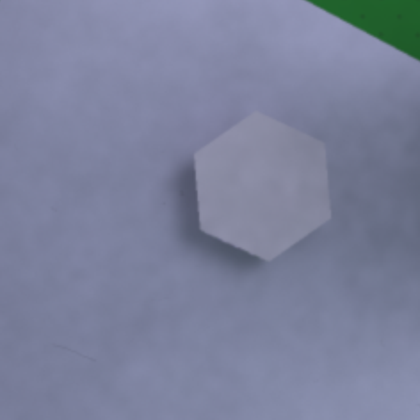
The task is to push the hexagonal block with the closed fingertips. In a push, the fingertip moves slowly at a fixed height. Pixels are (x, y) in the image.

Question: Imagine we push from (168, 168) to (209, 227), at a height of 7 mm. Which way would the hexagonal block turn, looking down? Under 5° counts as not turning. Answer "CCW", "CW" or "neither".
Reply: CCW
